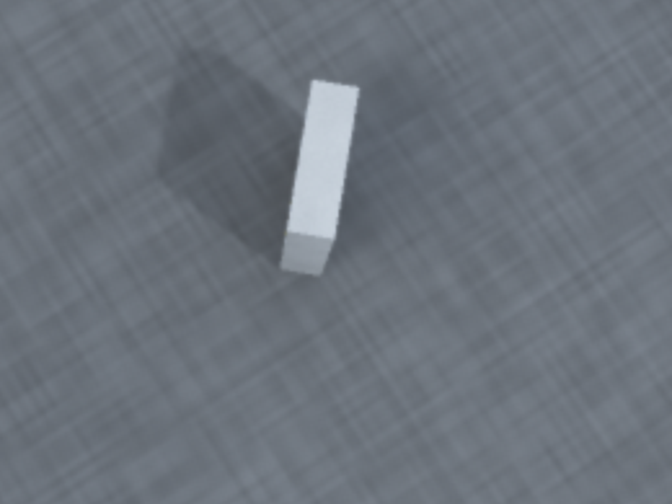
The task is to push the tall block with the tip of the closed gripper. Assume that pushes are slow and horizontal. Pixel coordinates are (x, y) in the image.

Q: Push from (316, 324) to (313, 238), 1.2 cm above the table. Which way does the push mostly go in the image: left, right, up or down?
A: up

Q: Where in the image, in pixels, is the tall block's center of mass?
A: (316, 184)

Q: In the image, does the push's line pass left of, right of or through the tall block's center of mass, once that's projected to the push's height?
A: Through it

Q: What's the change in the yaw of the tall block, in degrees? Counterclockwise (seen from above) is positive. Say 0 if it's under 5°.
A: 0
